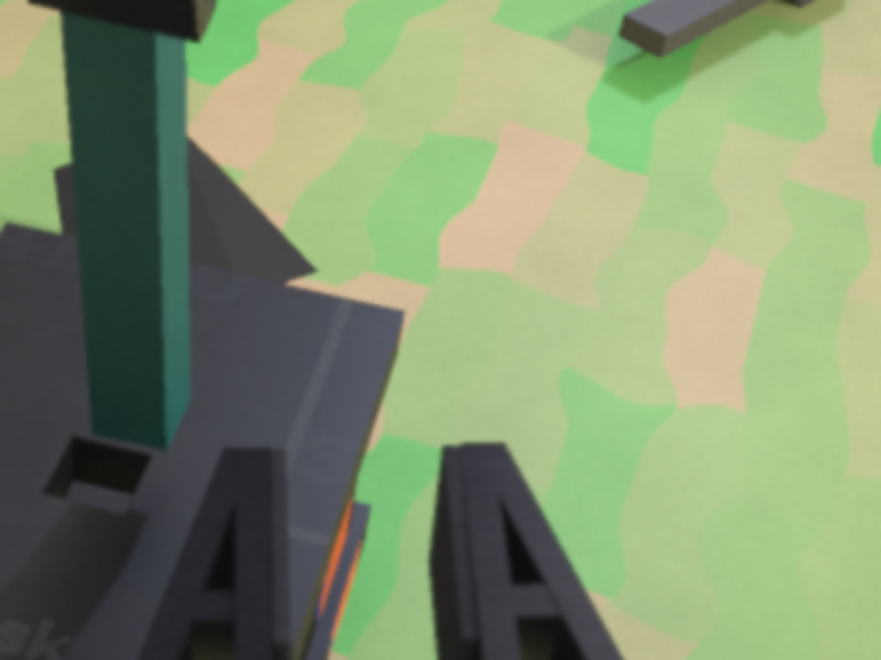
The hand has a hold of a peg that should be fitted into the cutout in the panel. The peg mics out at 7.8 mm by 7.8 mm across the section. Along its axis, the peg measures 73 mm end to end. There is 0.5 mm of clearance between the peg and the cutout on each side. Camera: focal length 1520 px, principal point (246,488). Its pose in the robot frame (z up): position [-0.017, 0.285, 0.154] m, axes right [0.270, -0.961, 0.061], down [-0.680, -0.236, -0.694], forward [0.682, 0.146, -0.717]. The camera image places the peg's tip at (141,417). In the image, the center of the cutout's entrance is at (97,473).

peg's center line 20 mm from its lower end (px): (134,258)
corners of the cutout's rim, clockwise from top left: (72,435), (151,454), (124,513), (41,492)
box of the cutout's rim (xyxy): [41, 435, 151, 513]
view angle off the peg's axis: 46.3 degrees
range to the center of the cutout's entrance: 15.9 cm
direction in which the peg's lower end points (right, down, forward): [-0.02, 0.69, 0.72]
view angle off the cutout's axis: 44.5 degrees
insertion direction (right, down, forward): [-0.06, 0.69, 0.72]
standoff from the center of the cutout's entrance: 8 mm
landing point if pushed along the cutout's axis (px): (140,472)
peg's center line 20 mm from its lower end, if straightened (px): (144,257)
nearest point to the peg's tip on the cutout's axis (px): (96,418)

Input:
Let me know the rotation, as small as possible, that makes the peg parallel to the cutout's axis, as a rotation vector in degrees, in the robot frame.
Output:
[2, 1, 0]

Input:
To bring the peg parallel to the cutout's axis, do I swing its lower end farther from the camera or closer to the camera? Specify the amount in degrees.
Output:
0.3 degrees closer

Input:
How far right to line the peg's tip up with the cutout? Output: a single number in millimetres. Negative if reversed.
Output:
-4

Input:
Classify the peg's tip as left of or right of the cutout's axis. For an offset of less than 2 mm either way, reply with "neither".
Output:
right

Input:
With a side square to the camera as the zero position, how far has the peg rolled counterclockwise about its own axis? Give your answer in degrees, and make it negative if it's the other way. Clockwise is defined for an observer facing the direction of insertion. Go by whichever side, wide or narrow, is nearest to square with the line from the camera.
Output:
-20.1

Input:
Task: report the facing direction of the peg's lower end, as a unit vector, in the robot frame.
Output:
[0.02, -0.04, -1.00]

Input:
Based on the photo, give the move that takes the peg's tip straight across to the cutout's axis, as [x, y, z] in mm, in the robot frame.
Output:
[-1.6, 4.2, 0.0]
